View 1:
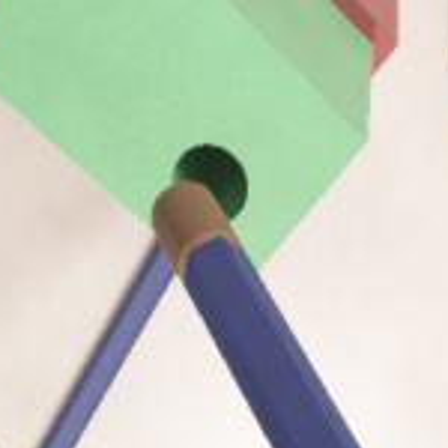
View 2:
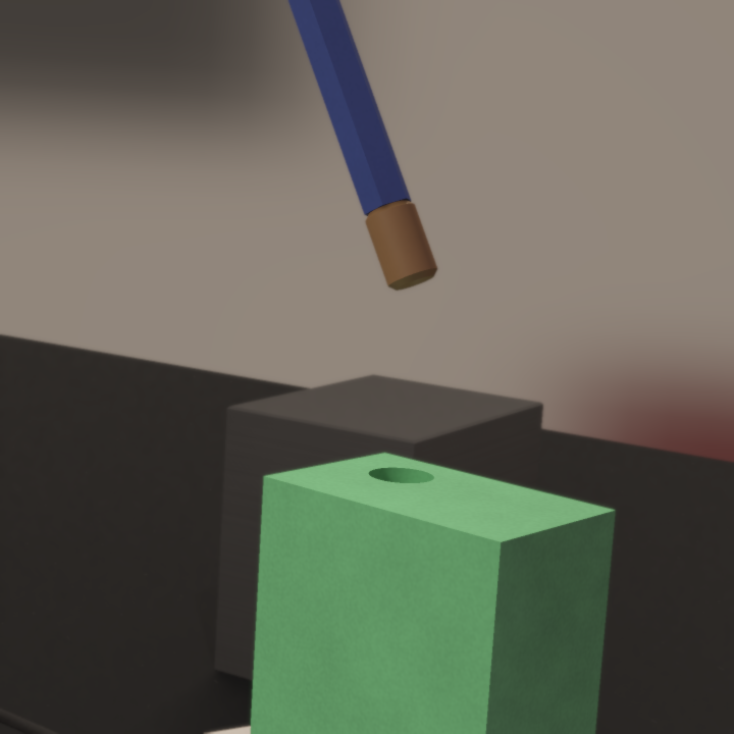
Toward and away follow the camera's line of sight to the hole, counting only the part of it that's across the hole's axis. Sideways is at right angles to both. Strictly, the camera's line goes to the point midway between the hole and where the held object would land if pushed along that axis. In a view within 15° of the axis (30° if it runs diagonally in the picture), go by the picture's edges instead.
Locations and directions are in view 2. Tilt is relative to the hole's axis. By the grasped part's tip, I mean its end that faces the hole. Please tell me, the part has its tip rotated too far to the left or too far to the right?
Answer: Too far to the right.
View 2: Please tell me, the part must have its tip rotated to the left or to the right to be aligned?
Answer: To the left.
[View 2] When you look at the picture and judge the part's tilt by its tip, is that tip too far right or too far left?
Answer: The tip is too far right.
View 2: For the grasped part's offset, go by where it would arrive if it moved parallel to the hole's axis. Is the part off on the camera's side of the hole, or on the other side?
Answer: the camera's side
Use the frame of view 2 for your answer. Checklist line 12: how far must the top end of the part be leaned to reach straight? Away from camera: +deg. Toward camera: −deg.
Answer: -14°
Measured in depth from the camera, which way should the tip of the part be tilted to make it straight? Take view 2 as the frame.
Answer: Away from the camera
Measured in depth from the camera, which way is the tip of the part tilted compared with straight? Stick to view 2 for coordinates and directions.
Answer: Toward the camera
